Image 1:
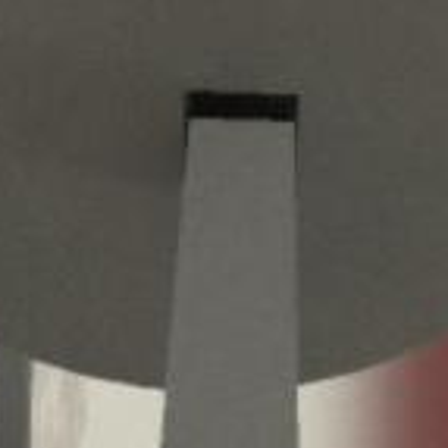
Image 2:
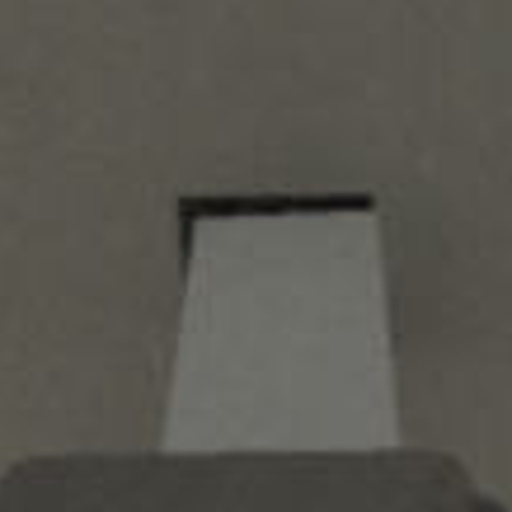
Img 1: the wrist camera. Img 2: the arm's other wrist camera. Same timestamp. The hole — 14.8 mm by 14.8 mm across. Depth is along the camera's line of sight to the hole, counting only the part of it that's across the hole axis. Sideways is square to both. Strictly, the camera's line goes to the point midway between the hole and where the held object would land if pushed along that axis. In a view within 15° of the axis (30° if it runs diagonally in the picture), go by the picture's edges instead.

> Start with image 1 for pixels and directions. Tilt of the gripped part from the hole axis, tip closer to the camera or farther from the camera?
Closer
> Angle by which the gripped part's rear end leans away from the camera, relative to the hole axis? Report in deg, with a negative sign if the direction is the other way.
6
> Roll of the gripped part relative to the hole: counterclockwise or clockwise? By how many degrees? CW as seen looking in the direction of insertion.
0°
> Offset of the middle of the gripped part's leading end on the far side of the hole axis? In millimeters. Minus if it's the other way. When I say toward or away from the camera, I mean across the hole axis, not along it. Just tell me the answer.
1.3
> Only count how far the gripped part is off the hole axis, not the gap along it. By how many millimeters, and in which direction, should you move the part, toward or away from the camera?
1.3 mm toward the camera
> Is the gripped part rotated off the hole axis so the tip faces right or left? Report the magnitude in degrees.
0°
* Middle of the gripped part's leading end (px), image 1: [240, 164]
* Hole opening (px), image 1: [239, 145]
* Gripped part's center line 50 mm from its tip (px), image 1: [231, 414]
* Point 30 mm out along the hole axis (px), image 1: [236, 255]
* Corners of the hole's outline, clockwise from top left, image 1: [183, 91], [297, 95], [292, 197], [182, 193]
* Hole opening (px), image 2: [282, 292]
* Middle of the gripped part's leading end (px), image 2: [294, 301]
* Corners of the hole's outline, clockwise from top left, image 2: [176, 199], [371, 196], [384, 382], [196, 385]
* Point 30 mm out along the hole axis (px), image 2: [229, 427]
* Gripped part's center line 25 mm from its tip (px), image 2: [293, 414]
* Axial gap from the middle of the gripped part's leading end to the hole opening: 3.2 mm
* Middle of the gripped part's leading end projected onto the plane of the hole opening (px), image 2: [299, 288]
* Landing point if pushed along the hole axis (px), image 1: [240, 154]
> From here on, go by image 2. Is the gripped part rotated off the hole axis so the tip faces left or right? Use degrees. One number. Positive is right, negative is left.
-6
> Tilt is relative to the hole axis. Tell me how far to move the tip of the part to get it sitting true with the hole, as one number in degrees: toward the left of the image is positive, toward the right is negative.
-6°
